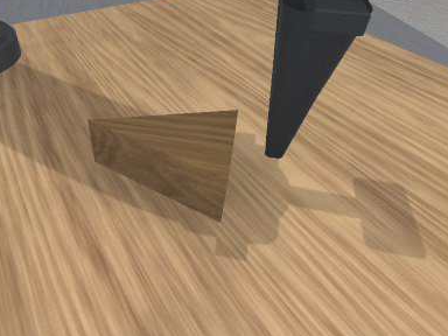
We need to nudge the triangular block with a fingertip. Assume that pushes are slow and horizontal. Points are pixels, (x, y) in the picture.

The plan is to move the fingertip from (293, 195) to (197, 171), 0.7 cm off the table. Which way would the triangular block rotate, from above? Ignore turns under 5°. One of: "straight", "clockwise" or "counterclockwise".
straight
